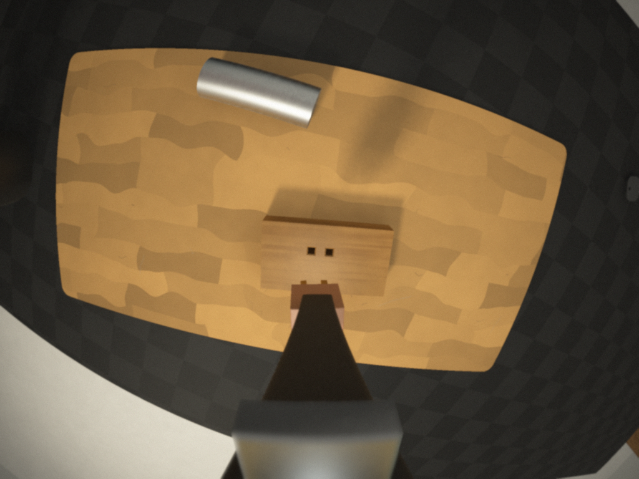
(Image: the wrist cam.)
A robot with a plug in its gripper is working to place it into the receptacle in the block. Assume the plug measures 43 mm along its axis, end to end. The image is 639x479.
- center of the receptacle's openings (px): (320, 251)
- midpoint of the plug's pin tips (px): (313, 283)
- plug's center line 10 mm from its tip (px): (314, 290)
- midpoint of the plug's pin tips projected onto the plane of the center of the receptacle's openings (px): (313, 265)
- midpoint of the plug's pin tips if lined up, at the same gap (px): (321, 267)
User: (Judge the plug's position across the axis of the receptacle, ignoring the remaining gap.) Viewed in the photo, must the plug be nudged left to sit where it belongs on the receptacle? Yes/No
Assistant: No
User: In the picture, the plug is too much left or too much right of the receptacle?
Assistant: Too much left
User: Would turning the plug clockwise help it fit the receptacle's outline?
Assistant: Yes.
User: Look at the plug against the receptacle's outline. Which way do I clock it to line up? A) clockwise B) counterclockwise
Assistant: A
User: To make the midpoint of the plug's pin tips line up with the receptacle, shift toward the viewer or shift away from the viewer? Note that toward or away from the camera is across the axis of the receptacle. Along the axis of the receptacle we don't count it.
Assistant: toward
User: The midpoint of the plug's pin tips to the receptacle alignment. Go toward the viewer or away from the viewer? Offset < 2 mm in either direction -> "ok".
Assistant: toward
